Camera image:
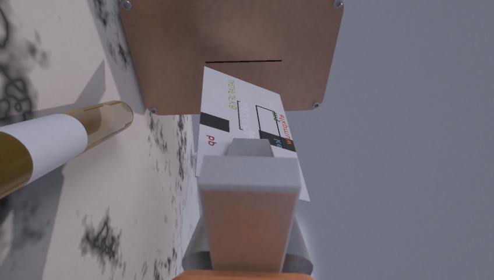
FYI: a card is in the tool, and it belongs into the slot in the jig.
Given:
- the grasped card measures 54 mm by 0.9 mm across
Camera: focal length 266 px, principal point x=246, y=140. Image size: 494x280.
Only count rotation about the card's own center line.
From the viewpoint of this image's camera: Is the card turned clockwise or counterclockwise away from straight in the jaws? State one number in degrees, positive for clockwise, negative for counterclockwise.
25
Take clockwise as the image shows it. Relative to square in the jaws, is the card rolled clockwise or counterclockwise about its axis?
Clockwise
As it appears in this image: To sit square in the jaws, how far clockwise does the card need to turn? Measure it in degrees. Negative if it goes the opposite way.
-25
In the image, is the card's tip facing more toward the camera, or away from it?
Away
